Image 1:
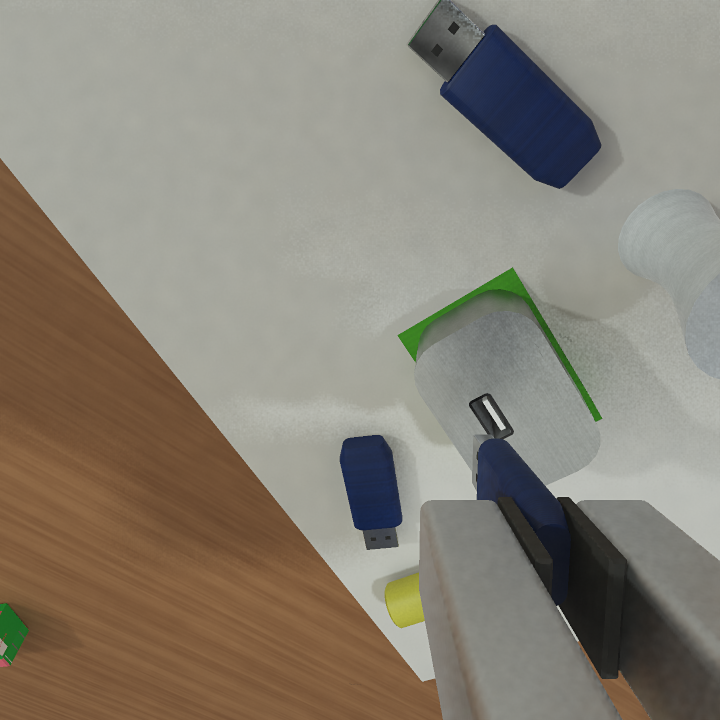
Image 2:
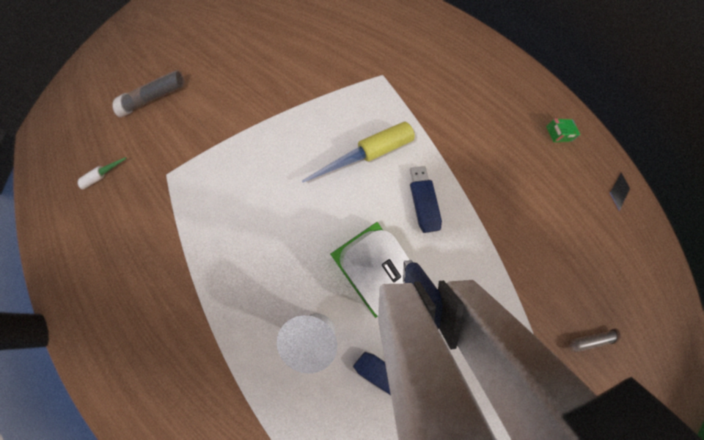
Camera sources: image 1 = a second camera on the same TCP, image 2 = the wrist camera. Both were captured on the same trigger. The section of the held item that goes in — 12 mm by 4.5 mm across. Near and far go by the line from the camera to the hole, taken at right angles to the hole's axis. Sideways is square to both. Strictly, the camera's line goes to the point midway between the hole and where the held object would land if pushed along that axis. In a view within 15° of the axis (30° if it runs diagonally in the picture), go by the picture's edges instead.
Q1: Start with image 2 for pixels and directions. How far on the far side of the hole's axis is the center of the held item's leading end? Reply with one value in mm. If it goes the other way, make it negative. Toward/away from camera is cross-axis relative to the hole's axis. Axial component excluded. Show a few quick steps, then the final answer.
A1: Image 2: tip at [407, 270], hole at [391, 270]
Image 1: tip at [481, 458], hole at [491, 418]
Let g be the gap along the axis, d the offset away from image 2's camera, and s the offset downward in image 2
s ≈ -3.3 mm
In image 2 it looks 7.4 mm out along the axis: 0.31 g + 0.95 d + 0.03 s = 7.4
In image 1 it looks 9.2 mm out along the axis: 0.45 g - 0.52 d - 0.72 s = 9.2
Solving: g = 17.6 mm, d = 2.1 mm
Answer: 2.1
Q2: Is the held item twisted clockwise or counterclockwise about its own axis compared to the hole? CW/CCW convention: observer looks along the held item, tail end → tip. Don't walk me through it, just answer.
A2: clockwise
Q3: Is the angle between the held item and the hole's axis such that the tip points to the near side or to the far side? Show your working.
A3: Tip at [407, 270]
10 mm back along its center line: [411, 277]
If it were straight, that would be at [413, 273]
The difference has a component of 0.8 px to the near side
At about 1.87 px/mm, that's 0.8 / 1.87 = 0.4 mm
Its tail end leans asin(0.4 / 10) = 2° that way, so its tip points to the far side
Answer: far side
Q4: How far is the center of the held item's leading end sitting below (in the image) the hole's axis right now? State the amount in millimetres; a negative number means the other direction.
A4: -3.3
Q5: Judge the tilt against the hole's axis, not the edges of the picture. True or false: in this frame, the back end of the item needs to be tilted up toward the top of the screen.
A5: True
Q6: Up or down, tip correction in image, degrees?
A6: Down 14°
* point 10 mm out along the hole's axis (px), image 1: [494, 436]
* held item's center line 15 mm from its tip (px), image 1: [496, 482]
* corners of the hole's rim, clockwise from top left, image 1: [470, 403], [487, 394], [511, 432], [494, 440]
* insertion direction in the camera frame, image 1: [0.14, -0.36, 0.92]
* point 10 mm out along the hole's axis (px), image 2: [396, 273]
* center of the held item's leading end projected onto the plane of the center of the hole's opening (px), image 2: [397, 267]
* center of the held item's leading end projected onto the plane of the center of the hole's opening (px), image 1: [478, 424]
